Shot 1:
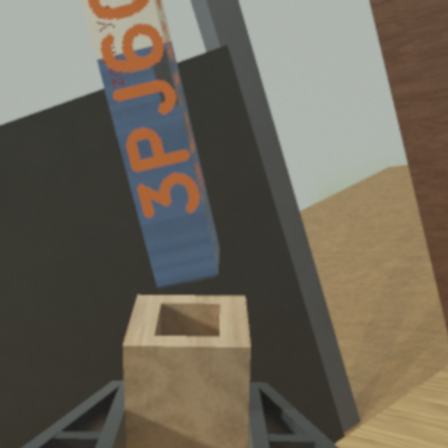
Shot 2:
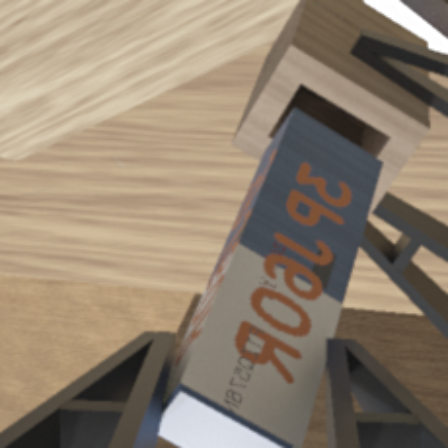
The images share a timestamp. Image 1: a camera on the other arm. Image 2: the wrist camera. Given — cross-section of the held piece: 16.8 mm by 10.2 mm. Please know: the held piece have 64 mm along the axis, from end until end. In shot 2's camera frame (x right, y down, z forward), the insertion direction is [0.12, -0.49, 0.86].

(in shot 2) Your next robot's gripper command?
Swing the held piece's rear end 5° right and 13° towards the camera, pivoting on its leading end. Then slide it straight in.

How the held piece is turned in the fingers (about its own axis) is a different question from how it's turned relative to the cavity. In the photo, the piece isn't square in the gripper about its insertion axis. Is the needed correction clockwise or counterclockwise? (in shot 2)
Counterclockwise

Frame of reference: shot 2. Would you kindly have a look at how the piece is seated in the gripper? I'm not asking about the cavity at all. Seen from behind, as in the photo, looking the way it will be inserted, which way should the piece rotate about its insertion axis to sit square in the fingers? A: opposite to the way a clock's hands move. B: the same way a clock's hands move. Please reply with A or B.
A
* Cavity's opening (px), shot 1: [189, 318]
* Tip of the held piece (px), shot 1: [190, 269]
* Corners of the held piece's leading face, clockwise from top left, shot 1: [168, 263], [217, 252], [215, 277], [161, 288]
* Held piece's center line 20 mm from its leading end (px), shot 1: [161, 152]
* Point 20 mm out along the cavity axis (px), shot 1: [189, 204]
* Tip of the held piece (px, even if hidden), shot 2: [324, 154]
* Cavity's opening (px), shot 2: [329, 136]
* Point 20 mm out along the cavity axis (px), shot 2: [319, 183]
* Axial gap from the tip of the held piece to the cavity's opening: 9 mm
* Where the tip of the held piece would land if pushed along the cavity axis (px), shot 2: [328, 135]
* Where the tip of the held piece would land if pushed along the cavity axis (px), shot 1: [190, 318]
